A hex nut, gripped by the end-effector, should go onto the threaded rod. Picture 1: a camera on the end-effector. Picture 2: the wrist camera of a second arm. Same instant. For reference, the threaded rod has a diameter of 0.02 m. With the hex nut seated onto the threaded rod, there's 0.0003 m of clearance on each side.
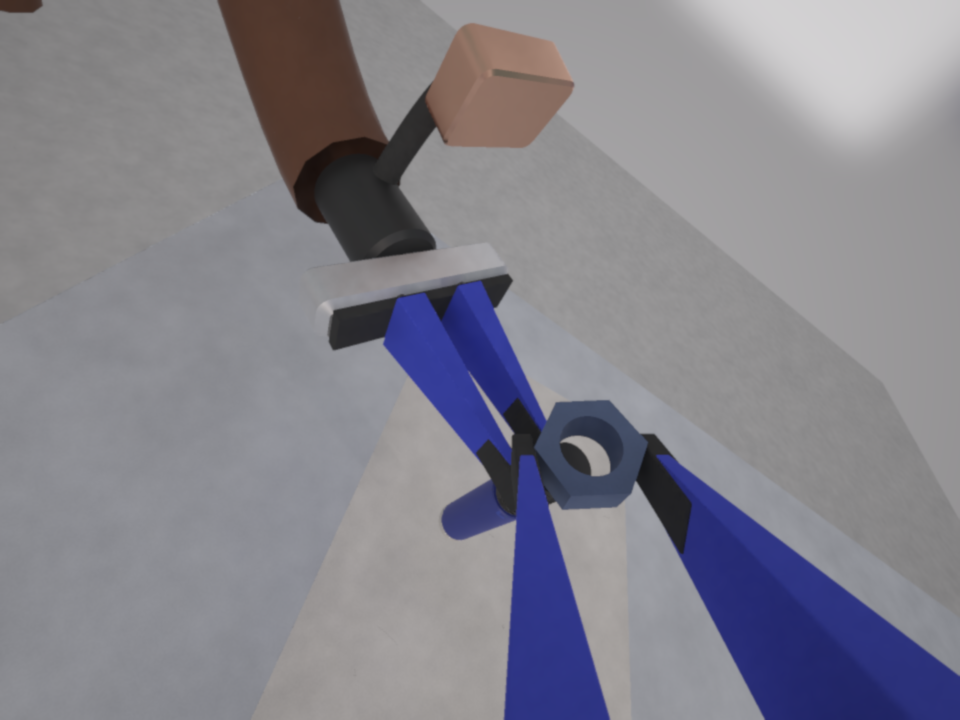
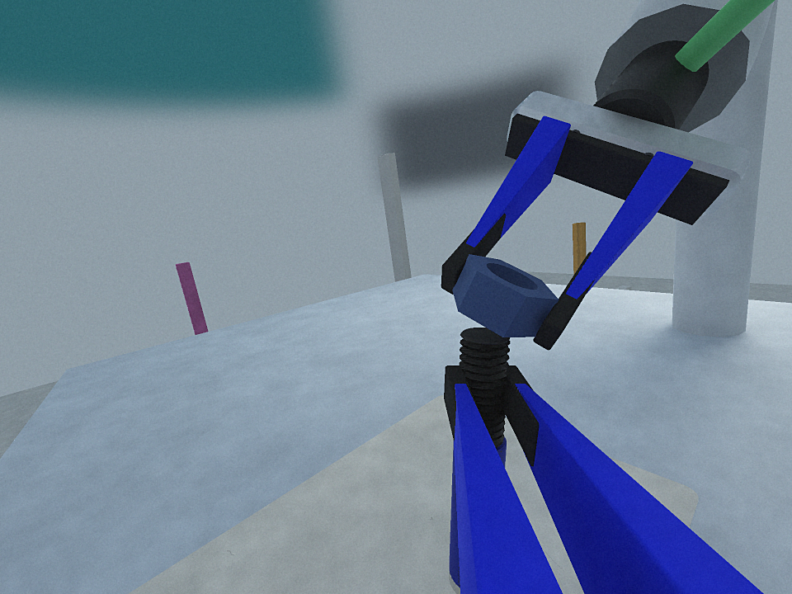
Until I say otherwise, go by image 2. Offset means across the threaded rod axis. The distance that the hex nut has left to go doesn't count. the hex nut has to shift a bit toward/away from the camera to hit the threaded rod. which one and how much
toward, 0.8 mm
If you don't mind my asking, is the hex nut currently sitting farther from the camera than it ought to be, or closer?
farther
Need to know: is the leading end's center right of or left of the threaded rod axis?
right
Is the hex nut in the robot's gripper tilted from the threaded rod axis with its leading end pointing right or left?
left
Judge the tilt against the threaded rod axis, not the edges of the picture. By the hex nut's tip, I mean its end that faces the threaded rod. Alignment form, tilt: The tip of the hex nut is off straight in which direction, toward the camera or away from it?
The tip is off straight by 9° away from the camera.
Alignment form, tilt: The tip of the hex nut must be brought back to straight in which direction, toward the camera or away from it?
The tip must be brought back 9° toward the camera.
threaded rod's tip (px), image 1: (571, 466)
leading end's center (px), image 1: (580, 462)
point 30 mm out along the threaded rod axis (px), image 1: (625, 440)
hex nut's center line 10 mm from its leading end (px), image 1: (586, 452)
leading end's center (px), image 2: (491, 313)
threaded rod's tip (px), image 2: (485, 333)
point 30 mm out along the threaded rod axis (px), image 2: (488, 258)
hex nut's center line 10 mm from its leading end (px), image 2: (503, 291)
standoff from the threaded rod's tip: 8.4 mm
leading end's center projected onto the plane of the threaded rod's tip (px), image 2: (490, 333)
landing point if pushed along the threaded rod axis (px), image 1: (567, 469)
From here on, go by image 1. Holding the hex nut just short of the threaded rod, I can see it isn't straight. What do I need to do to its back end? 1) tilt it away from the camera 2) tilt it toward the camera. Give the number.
1
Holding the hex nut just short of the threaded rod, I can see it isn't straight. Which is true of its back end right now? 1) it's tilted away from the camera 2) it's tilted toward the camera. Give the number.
2
